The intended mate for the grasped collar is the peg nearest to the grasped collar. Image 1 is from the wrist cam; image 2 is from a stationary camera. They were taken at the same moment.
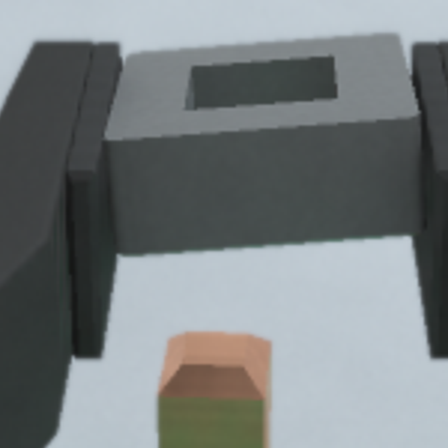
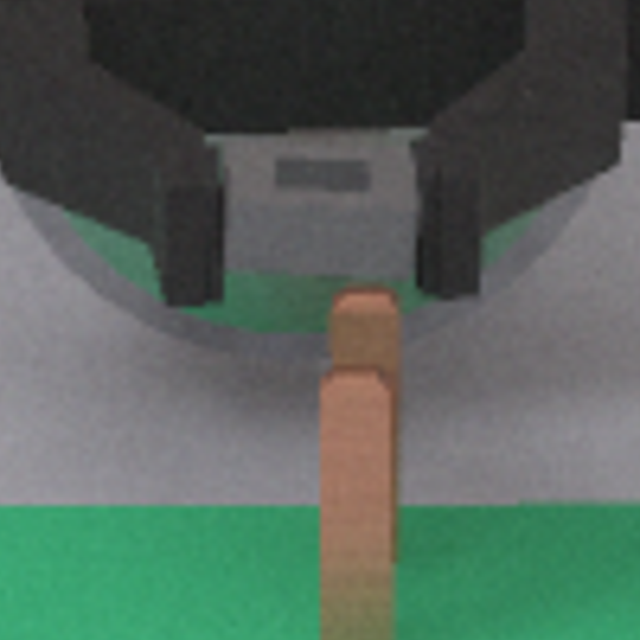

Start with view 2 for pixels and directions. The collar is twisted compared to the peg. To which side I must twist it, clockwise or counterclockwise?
Clockwise
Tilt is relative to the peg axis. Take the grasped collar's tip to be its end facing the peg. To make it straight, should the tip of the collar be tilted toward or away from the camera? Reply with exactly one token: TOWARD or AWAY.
TOWARD
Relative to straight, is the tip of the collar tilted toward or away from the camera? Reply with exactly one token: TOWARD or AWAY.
AWAY
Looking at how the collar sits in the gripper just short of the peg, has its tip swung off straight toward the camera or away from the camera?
Its tip has swung 7° away from the camera.
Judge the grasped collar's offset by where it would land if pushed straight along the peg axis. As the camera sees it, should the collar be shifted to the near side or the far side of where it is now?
the near side
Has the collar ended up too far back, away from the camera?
Yes
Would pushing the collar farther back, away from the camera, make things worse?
Yes
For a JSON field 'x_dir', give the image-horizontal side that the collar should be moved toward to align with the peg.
right
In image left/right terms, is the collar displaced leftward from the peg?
Yes
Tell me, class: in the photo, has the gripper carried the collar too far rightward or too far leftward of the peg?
It has carried it too far leftward.
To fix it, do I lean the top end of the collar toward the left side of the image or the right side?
Left side
